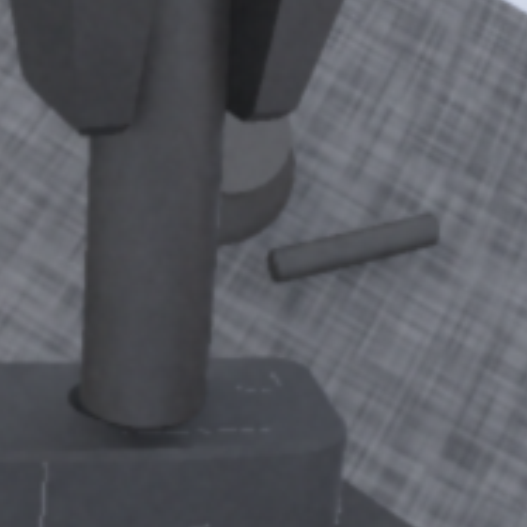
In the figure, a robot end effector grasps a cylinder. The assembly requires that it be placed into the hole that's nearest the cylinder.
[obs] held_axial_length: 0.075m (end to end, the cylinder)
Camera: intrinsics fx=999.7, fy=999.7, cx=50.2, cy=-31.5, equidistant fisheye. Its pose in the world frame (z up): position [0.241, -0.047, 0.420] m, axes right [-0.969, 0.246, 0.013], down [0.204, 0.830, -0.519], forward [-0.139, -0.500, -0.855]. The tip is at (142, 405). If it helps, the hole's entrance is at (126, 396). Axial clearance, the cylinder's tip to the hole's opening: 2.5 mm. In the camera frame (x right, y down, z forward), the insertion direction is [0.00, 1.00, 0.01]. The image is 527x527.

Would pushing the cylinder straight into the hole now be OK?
No. Swing the cylinder's rear end 3 degrees away from the viewer, pivoting on its tip. Shift the cylinder 1.9 mm to the left and 7.9 mm away from the viewer. Then guide it straight in.
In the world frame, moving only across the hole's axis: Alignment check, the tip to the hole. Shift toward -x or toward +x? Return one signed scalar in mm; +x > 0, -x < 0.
0.1
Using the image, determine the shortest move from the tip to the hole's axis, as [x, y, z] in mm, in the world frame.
[0.1, -4.3, -6.8]
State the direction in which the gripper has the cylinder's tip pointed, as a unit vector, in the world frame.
[0.22, 0.79, -0.57]
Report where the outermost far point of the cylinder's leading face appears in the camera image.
(142, 382)
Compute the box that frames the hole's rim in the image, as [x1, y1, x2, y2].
[67, 373, 186, 422]
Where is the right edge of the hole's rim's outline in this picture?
(186, 397)
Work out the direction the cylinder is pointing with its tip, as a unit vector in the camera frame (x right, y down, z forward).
[-0.02, 1.00, 0.06]
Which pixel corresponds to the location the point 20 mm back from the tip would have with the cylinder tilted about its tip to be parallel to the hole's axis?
(146, 247)
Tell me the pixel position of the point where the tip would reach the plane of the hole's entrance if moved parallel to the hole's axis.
(141, 424)
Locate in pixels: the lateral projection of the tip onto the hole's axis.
(127, 379)
